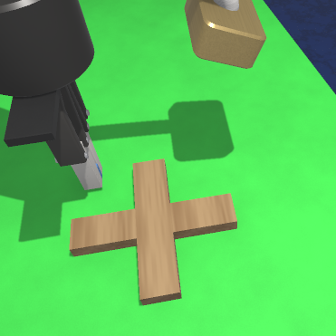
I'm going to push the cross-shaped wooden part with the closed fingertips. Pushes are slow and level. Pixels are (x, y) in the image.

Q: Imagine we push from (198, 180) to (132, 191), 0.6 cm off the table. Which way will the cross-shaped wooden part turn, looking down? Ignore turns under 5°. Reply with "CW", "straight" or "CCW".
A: CCW
